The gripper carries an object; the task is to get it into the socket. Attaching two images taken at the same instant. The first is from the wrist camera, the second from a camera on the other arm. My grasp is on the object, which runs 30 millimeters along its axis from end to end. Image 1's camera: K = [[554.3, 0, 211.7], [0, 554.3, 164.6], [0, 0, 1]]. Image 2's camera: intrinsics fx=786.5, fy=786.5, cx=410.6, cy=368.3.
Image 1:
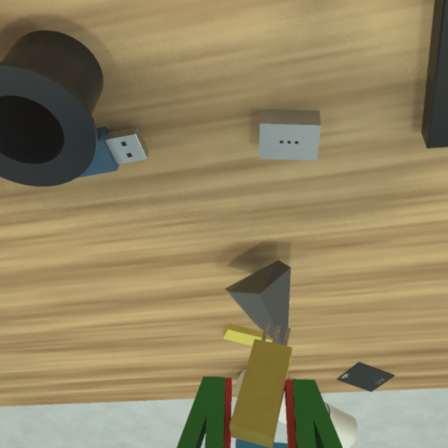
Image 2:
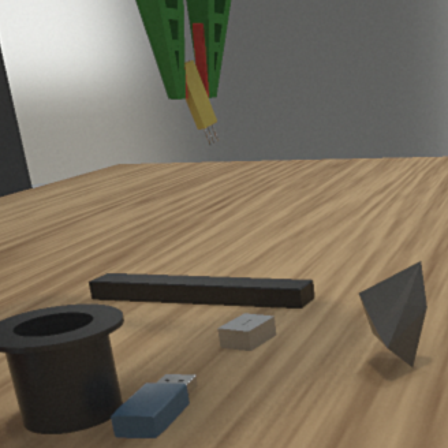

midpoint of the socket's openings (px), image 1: [289, 142]
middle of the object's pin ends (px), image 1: [278, 326]
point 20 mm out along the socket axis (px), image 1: [290, 181]
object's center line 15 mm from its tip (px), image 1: [265, 377]
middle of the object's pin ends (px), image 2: [214, 142]
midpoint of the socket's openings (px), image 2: [246, 322]
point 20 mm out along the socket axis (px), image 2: [240, 276]
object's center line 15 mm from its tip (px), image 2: [199, 103]
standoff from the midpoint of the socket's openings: 73.6 mm
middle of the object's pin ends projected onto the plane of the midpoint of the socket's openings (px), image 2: [239, 324]
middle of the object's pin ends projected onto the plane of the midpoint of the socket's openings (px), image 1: [277, 139]

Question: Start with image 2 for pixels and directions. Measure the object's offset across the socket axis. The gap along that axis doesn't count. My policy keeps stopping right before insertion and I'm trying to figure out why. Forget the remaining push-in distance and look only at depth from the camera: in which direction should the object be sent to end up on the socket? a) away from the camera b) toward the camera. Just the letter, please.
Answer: a

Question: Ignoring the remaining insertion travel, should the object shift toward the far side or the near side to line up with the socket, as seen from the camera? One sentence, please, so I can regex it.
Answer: It should shift toward the far side.

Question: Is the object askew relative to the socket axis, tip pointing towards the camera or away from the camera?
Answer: away

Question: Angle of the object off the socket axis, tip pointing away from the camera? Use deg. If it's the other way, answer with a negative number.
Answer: 3

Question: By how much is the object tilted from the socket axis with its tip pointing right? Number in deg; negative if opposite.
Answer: 15

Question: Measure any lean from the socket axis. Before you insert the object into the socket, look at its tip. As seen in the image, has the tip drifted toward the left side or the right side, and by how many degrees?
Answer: The right side, 15 degrees

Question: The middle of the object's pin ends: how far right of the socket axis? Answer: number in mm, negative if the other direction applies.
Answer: -3.1

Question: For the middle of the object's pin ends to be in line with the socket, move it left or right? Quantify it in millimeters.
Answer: 3.1 mm right

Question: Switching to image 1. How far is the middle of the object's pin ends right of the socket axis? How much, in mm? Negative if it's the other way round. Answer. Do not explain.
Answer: -3.8
